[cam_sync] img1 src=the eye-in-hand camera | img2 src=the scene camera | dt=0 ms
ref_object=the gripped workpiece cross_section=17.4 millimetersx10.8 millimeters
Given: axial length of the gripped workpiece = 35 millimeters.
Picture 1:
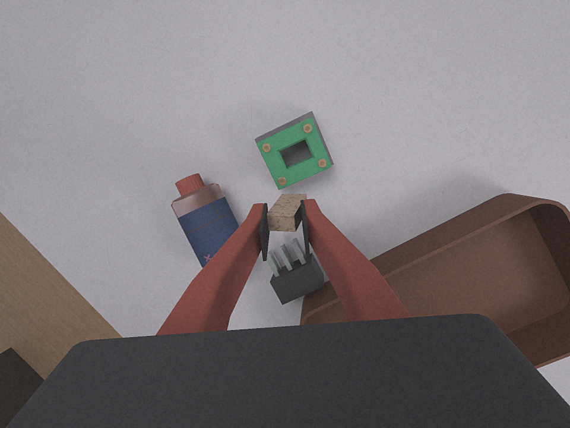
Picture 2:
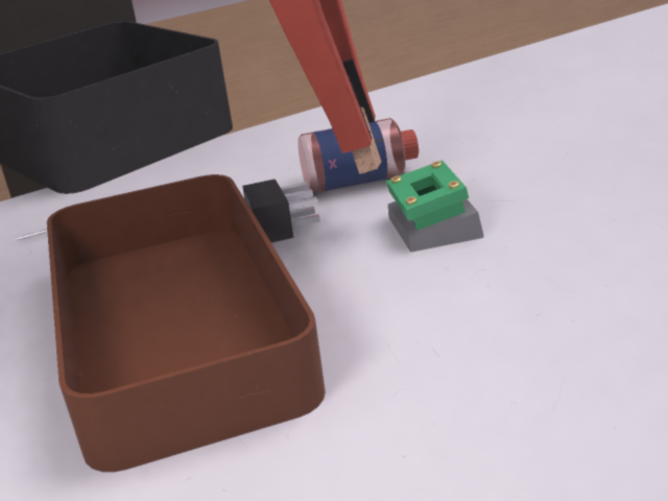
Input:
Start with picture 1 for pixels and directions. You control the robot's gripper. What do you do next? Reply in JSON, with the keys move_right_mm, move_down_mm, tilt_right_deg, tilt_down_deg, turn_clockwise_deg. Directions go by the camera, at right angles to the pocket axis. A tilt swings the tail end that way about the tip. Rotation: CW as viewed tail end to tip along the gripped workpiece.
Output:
{"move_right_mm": 0.2, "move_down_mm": -29.2, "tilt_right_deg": 14, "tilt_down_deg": -6, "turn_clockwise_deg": -20}
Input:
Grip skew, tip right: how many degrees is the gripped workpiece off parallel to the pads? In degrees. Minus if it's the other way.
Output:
16
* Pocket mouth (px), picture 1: (295, 154)
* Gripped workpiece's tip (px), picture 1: (295, 200)
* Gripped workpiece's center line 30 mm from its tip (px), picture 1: (282, 220)
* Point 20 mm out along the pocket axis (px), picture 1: (295, 159)
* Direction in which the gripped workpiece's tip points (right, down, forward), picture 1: [0.28, -0.42, 0.86]
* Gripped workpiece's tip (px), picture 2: (370, 168)
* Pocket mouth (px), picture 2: (425, 184)
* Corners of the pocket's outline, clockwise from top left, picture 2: (409, 181), (430, 173), (441, 186), (419, 195)
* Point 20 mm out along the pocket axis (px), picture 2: (417, 154)
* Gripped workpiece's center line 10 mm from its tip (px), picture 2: (365, 152)
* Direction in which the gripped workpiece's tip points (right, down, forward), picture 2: [0.32, 0.91, 0.26]
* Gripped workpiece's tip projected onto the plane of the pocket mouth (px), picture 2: (377, 191)
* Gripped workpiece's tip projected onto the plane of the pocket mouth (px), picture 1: (295, 194)
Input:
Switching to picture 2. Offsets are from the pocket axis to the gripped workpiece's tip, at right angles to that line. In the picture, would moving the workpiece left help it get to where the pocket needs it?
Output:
No
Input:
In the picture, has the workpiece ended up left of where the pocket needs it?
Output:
Yes
